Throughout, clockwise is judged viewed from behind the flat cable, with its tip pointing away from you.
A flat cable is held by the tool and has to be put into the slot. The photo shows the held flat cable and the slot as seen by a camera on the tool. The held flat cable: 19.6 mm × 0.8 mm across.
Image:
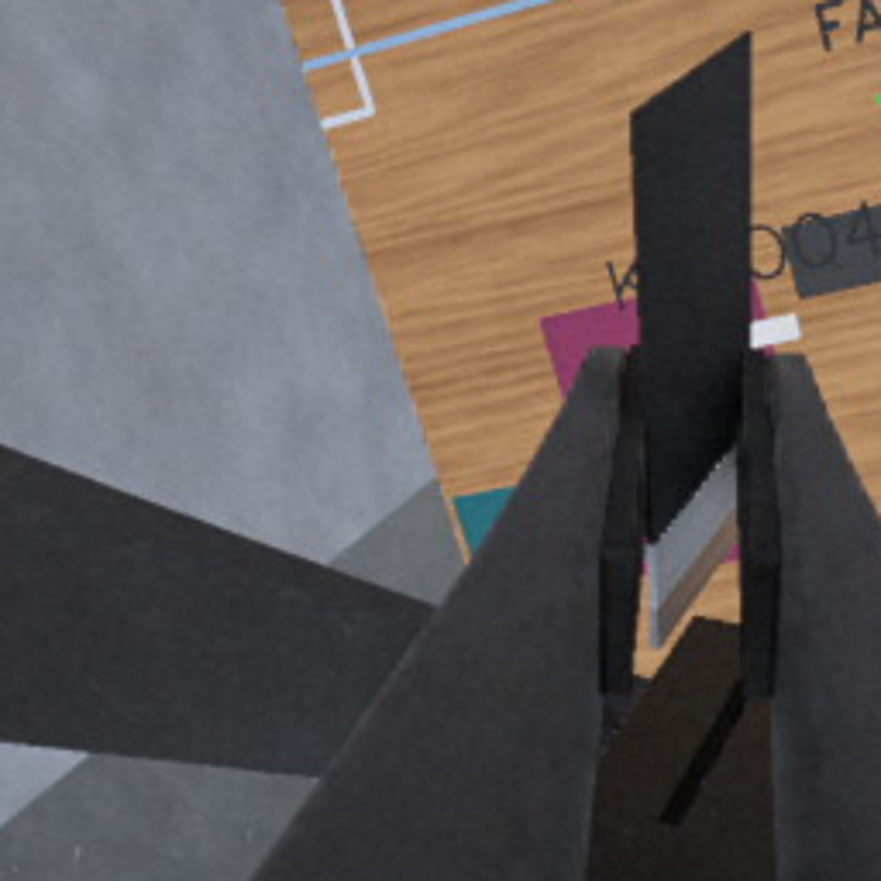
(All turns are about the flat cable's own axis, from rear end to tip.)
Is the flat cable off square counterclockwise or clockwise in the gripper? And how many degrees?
Clockwise, 23°
